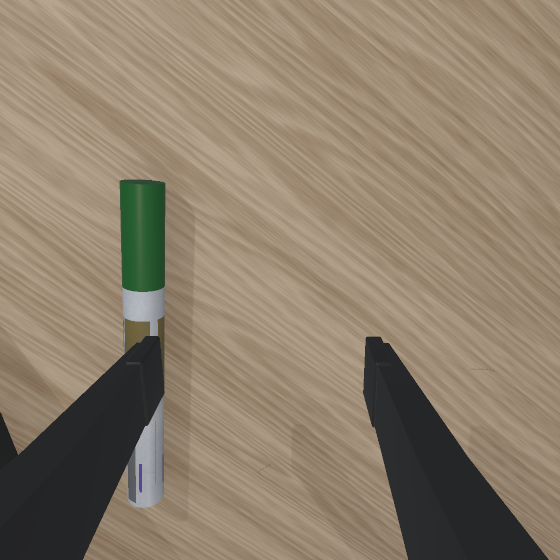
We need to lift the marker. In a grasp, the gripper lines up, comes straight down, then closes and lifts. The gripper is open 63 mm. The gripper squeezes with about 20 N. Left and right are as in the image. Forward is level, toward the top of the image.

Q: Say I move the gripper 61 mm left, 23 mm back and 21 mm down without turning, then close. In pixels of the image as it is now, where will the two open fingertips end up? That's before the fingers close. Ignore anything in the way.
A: (22, 392) and (188, 393)

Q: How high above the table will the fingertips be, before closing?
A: 29 mm

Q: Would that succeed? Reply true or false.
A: false
